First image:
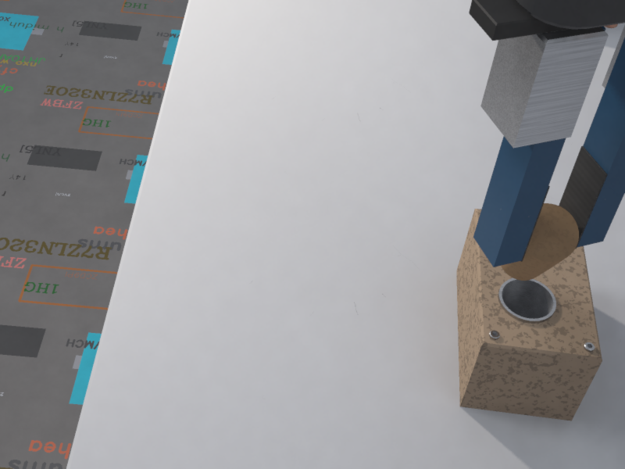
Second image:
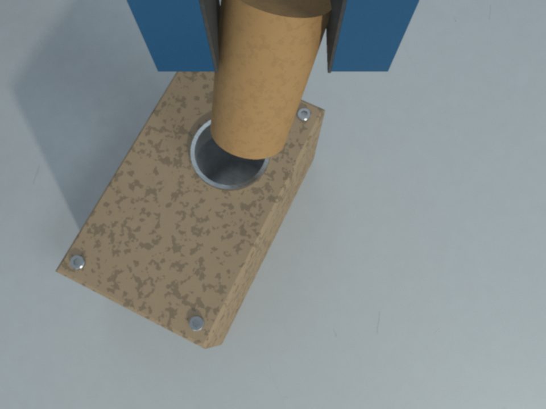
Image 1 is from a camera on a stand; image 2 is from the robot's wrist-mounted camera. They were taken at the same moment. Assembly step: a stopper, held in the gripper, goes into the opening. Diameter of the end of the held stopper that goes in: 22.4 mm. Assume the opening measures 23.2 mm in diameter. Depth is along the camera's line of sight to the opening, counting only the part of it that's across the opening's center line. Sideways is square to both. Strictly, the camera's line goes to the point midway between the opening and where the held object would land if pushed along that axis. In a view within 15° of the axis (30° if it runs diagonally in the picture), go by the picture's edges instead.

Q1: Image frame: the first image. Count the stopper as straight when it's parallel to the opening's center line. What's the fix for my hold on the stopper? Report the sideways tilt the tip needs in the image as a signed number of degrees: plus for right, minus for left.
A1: 9°
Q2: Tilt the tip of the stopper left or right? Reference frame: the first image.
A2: Right
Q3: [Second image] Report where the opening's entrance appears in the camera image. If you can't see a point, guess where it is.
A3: (230, 151)
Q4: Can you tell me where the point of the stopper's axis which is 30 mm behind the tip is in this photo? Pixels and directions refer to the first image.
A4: (542, 238)
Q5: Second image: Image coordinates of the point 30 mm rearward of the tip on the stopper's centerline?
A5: (270, 30)
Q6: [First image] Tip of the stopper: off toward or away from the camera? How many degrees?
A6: Away, 27°
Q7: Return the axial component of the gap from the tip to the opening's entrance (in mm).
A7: 24.6 mm
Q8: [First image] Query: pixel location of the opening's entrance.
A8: (527, 298)
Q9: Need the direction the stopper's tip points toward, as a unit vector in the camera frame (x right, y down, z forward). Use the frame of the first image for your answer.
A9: [-0.04, 0.27, 0.96]
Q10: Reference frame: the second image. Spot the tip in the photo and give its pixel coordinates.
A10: (248, 132)
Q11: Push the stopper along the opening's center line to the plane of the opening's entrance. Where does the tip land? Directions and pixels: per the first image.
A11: (508, 294)
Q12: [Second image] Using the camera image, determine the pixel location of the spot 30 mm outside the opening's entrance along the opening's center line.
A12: (220, 108)
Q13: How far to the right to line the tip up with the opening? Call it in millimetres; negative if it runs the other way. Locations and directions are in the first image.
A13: 8.3
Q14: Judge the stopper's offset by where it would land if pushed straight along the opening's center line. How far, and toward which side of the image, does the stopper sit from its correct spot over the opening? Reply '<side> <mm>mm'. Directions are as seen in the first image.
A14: left 8.3mm
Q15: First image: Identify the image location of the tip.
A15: (522, 257)
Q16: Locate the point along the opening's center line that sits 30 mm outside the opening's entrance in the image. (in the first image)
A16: (545, 252)
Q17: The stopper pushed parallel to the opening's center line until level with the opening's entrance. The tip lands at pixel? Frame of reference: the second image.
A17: (252, 164)
